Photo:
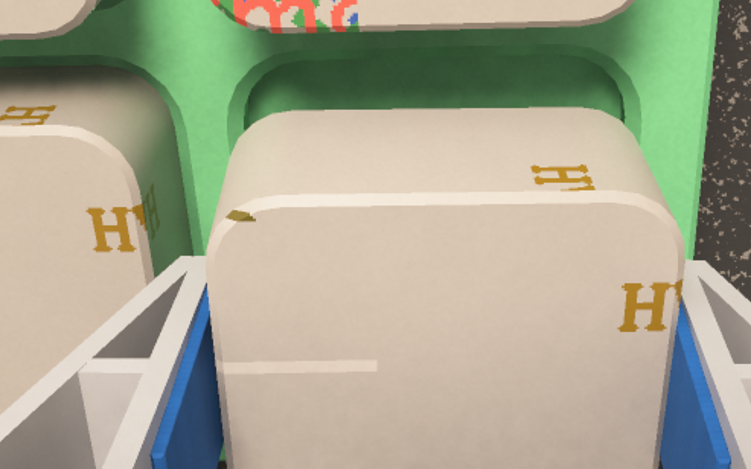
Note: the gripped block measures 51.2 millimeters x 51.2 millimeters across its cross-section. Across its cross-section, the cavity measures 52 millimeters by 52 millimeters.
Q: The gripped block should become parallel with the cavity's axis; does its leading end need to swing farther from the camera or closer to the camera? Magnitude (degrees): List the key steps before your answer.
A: If it were straight, the gripped block would be seen about 28° from end-on
It's seen about 28° from end-on
Its tail end leans 28 - 28 = 0°
Answer: 0°
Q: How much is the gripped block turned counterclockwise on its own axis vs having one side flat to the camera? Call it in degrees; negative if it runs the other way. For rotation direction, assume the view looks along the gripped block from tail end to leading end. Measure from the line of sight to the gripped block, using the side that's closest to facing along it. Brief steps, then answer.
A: Across its leading end, its midline runs from [247, 297] to [621, 291]
Square to the camera, that would run from [249, 311] to [622, 276]
So it's rolled about 5° clockwise
Answer: -5
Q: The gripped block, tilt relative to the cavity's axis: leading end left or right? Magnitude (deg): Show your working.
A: Leading end at [435, 294]
20 mm back along its center line: [442, 374]
If it were straight, that would be at [433, 374]
The difference has a component of 8.9 px right
At about 8.45 px/mm, that's 8.9 / 8.45 = 1.1 mm
Its tail end leans asin(1.1 / 20) = 3° that way, so its leading end points left
Answer: Left, 3°
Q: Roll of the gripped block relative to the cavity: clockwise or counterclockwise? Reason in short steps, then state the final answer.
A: Across its leading end, its midline runs from [247, 297] to [621, 291]
Matched to the cavity, that would run from [248, 302] to [621, 286]
So it's rolled about 2° clockwise
Answer: Clockwise
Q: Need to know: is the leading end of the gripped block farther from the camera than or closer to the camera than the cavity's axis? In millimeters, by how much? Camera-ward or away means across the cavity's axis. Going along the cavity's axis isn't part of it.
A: 0.0 mm
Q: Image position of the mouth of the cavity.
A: [436, 242]
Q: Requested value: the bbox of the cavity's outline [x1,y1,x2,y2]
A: [234, 57, 631, 398]
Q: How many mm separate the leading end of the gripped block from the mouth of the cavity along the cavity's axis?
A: 15.7 mm
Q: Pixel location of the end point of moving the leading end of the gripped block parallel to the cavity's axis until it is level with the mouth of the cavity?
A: [436, 242]
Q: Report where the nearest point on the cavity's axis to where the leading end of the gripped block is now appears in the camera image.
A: [435, 294]
